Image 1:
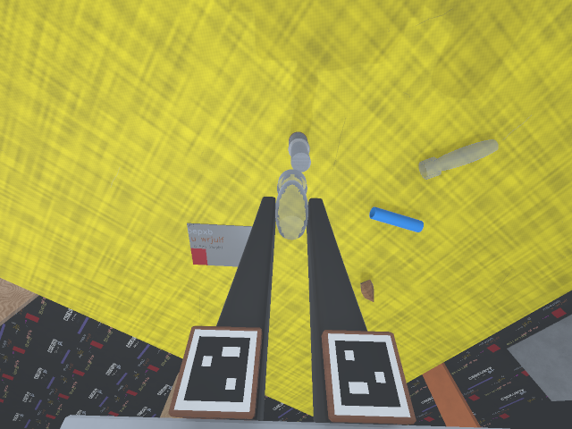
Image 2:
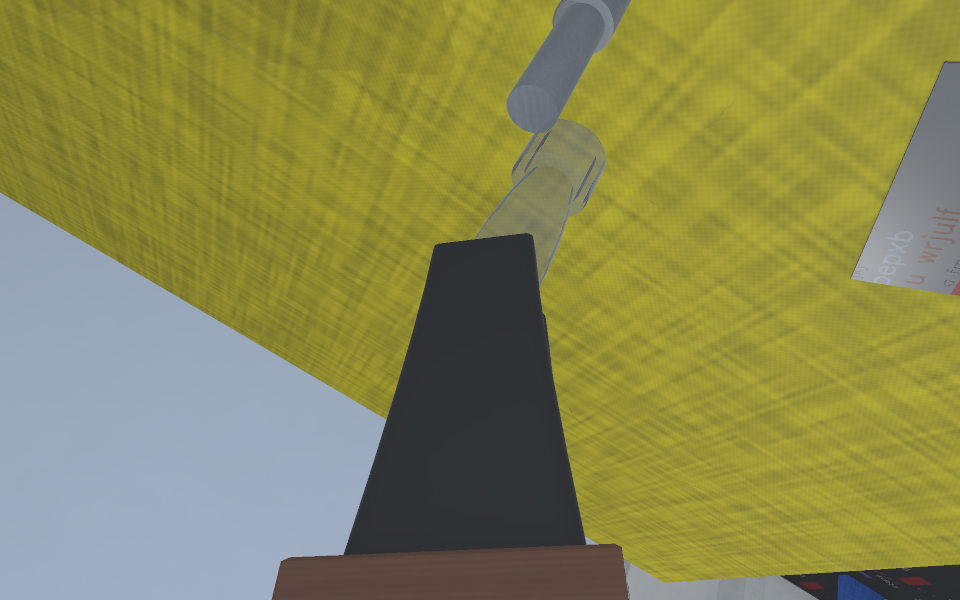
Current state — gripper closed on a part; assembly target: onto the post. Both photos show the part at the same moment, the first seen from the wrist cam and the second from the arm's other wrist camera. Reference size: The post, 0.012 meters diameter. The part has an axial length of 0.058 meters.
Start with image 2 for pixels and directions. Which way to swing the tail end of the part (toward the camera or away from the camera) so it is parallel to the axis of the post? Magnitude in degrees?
Toward, 1.5°
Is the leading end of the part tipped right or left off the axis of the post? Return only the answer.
Right
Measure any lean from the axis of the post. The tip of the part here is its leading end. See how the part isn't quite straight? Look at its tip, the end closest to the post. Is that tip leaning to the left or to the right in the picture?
Right
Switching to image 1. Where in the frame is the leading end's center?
(292, 182)
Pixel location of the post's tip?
(300, 162)
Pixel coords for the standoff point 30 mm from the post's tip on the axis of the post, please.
(303, 177)
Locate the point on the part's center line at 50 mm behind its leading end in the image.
(291, 218)
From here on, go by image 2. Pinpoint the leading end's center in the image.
(567, 153)
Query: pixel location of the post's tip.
(531, 109)
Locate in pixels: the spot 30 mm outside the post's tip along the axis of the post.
(480, 195)
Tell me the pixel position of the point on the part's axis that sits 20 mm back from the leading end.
(533, 213)
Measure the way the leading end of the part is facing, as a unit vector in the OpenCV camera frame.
[0.41, -0.73, 0.54]
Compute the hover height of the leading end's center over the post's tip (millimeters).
7.9 mm
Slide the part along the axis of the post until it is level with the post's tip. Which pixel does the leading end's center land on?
(578, 132)
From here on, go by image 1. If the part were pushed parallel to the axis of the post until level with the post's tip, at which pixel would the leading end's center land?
(292, 178)
